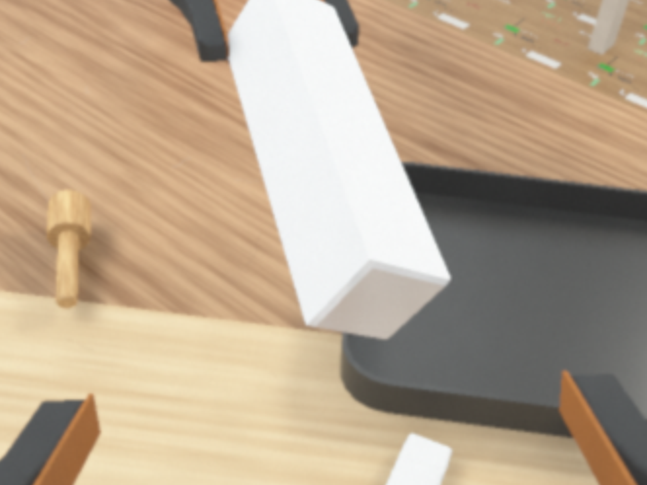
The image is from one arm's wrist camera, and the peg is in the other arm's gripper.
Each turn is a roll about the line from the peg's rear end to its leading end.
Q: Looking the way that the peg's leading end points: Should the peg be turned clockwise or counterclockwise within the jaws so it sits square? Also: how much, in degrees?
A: 31 degrees clockwise

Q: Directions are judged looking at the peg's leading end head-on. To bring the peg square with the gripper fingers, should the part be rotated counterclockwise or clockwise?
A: counterclockwise

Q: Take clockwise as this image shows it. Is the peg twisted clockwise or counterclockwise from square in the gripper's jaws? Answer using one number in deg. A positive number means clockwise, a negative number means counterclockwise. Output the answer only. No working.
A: 31

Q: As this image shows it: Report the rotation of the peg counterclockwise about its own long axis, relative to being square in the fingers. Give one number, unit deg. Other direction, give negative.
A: -31
